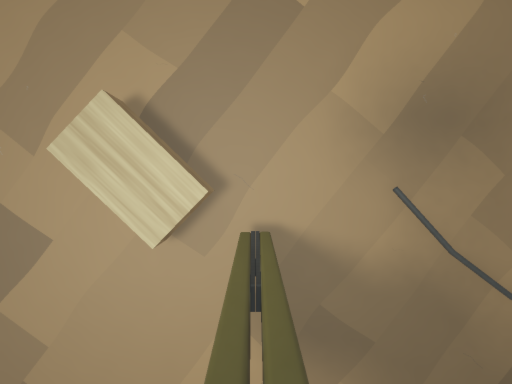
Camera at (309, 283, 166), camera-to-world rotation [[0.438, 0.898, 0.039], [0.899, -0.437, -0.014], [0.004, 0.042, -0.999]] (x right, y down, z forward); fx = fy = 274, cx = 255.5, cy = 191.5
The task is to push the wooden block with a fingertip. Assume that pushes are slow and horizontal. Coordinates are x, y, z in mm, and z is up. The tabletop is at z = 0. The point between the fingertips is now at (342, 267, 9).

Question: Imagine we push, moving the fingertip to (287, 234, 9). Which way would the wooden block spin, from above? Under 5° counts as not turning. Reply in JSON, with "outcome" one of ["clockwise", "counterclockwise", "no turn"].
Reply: {"outcome": "no turn"}
